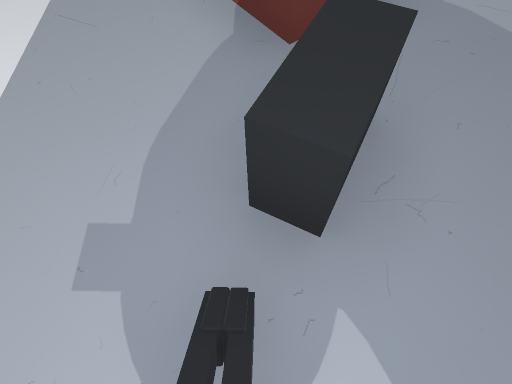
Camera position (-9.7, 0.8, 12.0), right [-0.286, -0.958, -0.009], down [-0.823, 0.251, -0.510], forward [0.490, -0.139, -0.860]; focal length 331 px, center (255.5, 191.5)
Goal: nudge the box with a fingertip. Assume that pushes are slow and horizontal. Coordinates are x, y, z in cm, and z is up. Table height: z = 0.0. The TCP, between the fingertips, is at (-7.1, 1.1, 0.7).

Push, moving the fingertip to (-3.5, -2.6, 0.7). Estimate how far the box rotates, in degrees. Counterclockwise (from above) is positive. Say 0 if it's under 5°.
0

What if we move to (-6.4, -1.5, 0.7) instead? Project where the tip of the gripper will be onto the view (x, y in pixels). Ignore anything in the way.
(294, 263)

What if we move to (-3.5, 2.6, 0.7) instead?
(168, 222)
